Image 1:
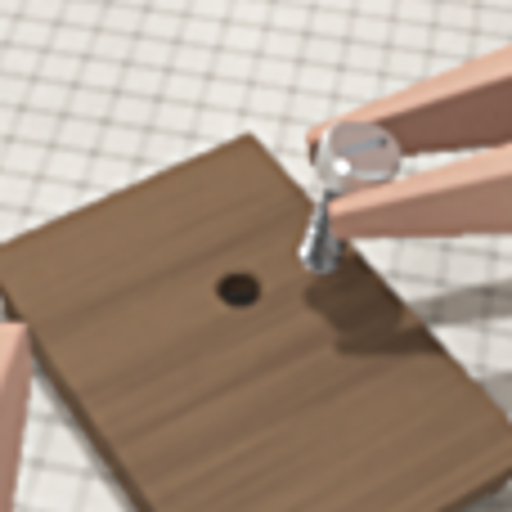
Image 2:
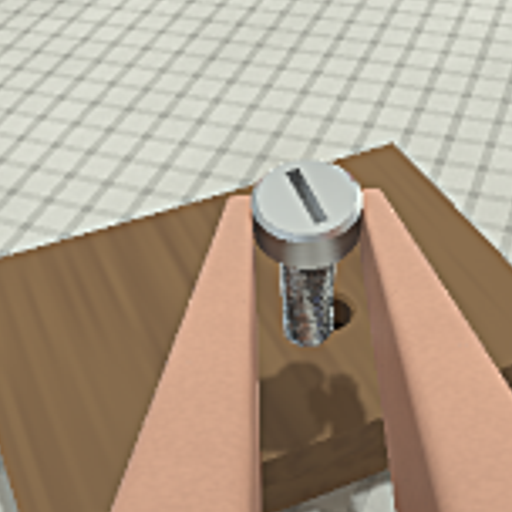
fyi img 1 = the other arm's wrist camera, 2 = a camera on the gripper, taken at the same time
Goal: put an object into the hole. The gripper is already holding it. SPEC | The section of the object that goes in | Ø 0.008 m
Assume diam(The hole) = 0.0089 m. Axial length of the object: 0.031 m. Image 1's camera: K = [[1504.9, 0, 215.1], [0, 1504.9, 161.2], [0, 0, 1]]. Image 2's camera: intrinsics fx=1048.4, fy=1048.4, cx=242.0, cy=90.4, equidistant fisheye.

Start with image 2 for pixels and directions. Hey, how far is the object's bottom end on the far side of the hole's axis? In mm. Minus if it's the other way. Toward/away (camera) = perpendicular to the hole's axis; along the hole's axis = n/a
-14.9
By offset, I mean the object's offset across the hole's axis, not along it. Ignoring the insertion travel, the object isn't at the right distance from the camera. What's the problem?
It's too close to the camera.
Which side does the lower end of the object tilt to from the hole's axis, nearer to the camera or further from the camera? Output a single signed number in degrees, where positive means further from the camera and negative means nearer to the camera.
11
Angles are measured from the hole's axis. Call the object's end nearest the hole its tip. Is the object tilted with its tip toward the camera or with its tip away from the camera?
It's tilted 11° with its tip away from the camera.
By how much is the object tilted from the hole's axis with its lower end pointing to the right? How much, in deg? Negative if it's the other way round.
-1
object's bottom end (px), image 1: [319, 259]
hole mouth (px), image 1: [239, 287]
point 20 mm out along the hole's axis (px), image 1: [243, 223]
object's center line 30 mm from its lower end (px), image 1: [361, 151]
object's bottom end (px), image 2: [308, 327]
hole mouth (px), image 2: [326, 310]
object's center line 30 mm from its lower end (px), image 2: [306, 202]
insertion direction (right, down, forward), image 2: [0.06, 0.85, 0.52]
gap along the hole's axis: 10.5 mm
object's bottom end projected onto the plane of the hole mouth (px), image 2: [309, 372]
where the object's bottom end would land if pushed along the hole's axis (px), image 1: [315, 292]
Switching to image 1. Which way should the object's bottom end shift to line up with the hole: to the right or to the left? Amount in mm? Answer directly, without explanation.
left, 15.2 mm
